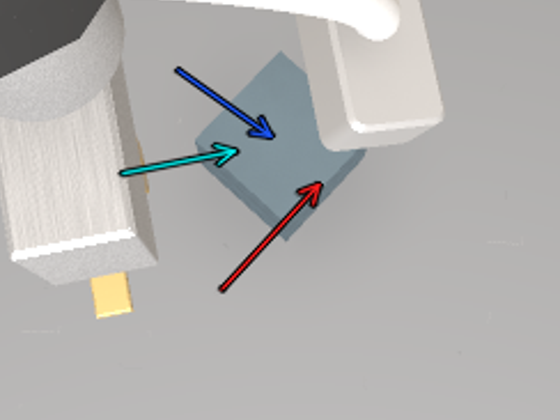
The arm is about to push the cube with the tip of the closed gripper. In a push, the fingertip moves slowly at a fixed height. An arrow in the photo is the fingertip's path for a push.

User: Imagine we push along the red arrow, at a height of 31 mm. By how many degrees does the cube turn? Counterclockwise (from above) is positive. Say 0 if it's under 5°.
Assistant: 42
